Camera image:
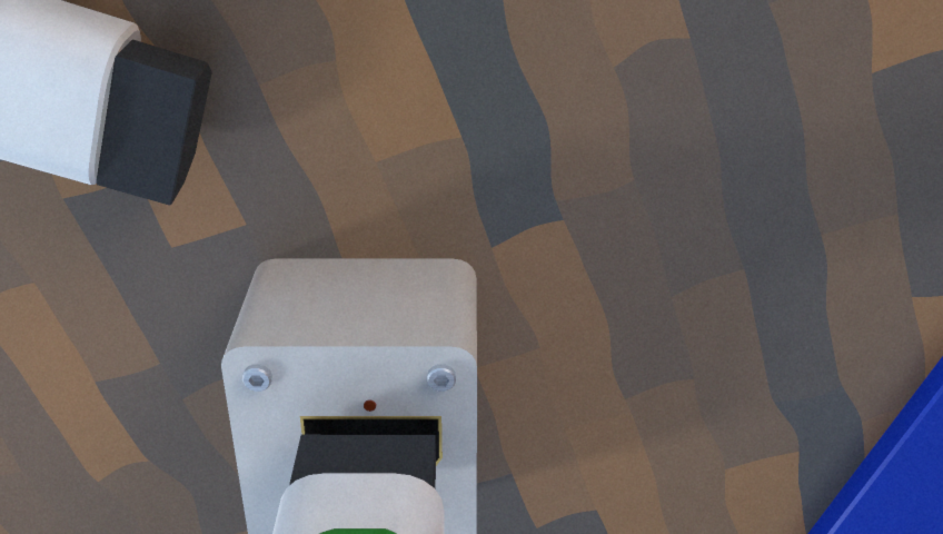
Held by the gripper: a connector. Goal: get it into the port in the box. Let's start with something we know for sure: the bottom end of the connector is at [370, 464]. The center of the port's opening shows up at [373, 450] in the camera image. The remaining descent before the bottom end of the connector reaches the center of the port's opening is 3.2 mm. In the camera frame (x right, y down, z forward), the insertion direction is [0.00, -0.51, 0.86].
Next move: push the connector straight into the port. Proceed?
Yes. It's lined up and straight, so guide it straight in.
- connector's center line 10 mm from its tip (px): [364, 509]
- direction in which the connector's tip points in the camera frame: [0.00, -0.51, 0.86]
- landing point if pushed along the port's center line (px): [372, 451]
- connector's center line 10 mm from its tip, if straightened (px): [364, 509]
